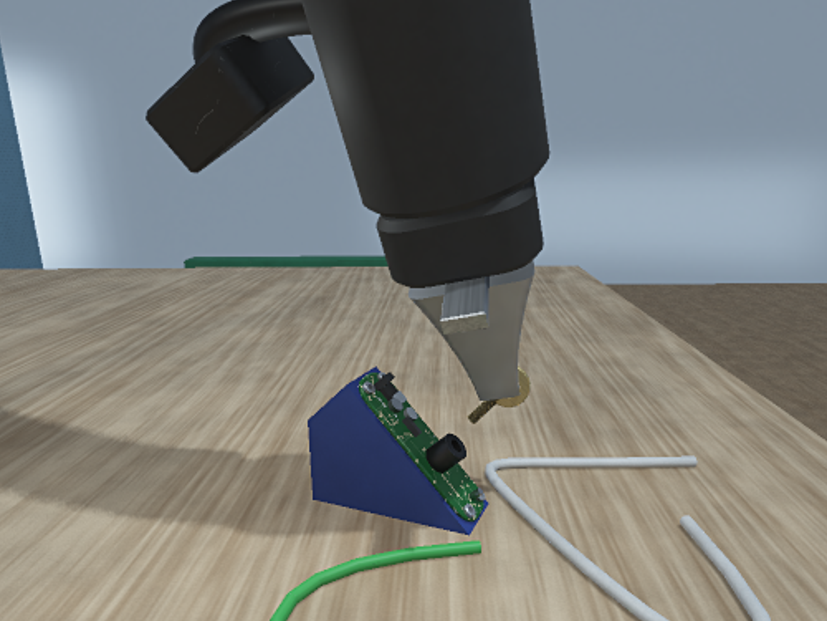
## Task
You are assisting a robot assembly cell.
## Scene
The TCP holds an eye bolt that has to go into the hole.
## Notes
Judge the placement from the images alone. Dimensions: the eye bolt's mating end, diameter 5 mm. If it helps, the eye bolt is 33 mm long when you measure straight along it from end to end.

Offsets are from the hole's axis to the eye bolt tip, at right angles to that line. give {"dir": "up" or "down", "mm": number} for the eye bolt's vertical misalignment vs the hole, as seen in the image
{"dir": "up", "mm": 5.2}
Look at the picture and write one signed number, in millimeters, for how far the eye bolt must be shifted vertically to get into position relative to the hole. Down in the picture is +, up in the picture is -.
+5.2 mm
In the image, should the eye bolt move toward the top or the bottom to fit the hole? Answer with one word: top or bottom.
bottom
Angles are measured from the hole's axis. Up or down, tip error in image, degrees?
Down 6°
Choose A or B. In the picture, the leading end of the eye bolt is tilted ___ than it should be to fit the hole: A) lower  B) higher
A
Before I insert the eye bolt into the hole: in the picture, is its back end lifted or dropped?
Lifted
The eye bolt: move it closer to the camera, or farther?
Closer
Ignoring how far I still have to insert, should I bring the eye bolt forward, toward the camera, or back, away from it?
I should bring it forward.
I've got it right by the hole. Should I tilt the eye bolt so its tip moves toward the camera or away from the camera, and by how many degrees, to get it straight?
Tip away from the camera, 10°
